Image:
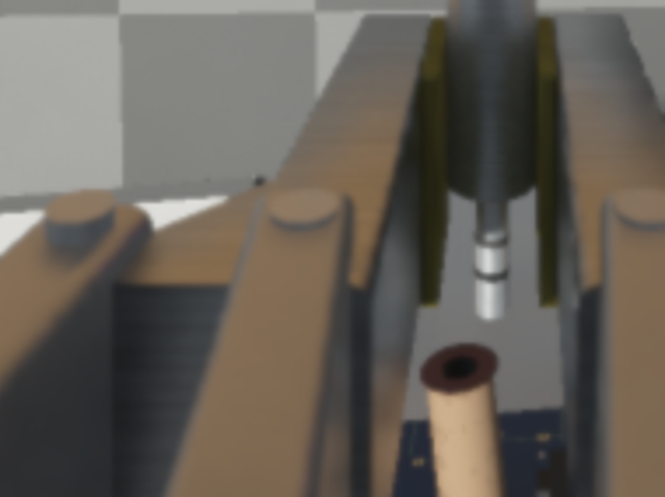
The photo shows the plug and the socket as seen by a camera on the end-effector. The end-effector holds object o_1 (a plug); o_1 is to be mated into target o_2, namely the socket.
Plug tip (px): (491, 313)
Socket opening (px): (459, 368)
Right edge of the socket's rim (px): (478, 365)
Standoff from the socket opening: 5.5 mm
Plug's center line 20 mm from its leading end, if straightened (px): (471, 124)
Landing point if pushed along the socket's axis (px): (497, 365)
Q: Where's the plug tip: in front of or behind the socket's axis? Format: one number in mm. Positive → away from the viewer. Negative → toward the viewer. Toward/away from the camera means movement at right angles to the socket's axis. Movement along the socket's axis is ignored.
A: -0.6
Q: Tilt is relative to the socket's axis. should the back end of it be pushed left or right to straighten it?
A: left
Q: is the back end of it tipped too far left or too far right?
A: right
